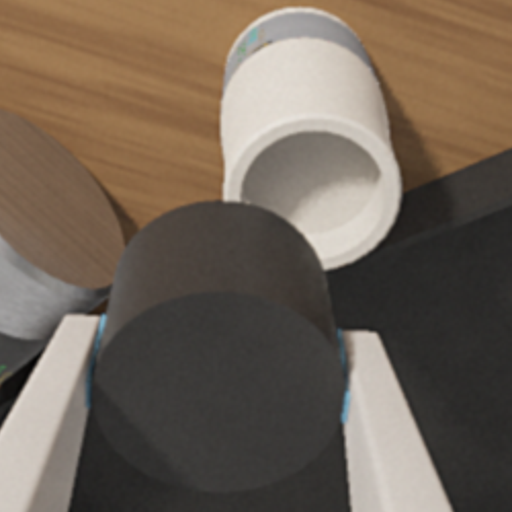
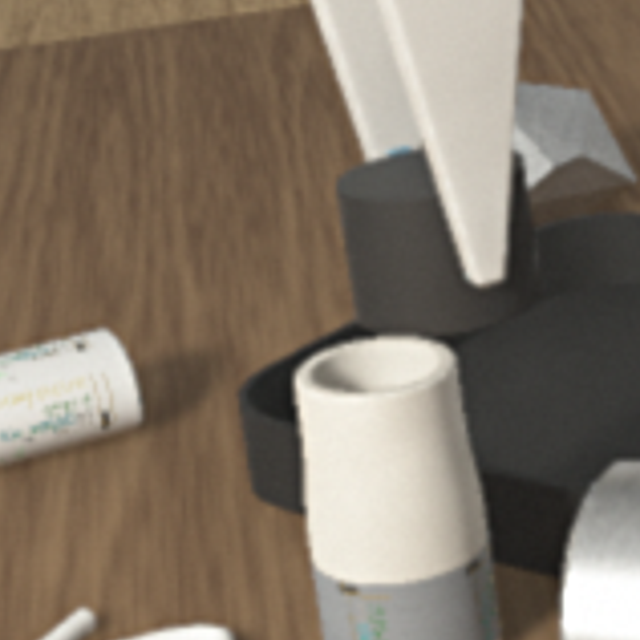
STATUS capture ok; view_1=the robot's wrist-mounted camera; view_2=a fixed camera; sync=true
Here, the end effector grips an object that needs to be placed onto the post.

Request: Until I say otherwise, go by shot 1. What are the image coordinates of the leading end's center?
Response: (220, 293)
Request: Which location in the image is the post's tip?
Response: (312, 197)
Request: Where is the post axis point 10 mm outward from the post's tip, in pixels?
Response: (315, 221)
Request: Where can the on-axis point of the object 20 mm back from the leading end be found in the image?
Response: (219, 358)
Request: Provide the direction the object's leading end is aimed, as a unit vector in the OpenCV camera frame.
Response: [0.00, -0.44, 0.90]
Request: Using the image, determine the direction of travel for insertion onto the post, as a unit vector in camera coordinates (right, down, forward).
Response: [0.03, -0.45, 0.89]
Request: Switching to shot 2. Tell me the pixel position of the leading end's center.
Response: (449, 303)
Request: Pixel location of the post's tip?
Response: (374, 366)
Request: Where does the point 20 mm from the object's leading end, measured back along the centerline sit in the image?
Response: (436, 216)
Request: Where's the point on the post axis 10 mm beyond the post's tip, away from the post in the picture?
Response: (368, 324)
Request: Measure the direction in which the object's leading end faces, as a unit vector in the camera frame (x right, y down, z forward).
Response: [0.15, 0.97, 0.17]
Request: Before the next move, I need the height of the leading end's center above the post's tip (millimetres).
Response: 17.0
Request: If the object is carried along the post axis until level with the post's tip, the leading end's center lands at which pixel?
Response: (458, 376)
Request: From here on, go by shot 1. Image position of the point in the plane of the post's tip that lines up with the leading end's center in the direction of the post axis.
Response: (222, 248)
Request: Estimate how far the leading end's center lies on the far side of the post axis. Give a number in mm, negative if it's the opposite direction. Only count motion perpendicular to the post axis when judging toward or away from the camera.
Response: +11.8
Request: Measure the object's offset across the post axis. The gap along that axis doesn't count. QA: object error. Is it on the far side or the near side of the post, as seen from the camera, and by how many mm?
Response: Far side, 11.8 mm
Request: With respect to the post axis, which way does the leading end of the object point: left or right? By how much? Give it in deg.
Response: 2° left
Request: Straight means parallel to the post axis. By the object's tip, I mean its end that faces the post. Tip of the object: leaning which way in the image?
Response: Left
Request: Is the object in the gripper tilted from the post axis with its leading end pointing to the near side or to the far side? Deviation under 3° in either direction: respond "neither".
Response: neither
